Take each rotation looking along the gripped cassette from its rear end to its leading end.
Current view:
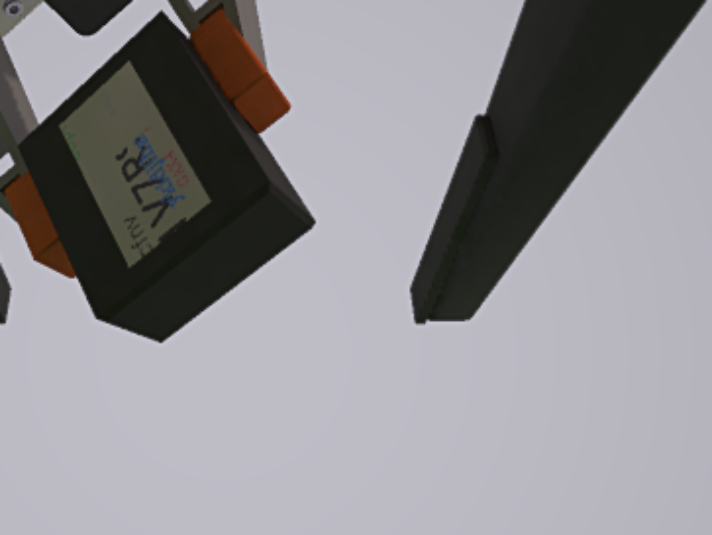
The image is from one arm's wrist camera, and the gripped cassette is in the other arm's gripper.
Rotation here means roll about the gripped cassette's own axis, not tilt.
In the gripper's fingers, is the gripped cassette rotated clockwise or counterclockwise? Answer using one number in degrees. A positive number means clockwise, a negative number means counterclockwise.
3.1
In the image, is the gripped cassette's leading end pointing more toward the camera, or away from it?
toward
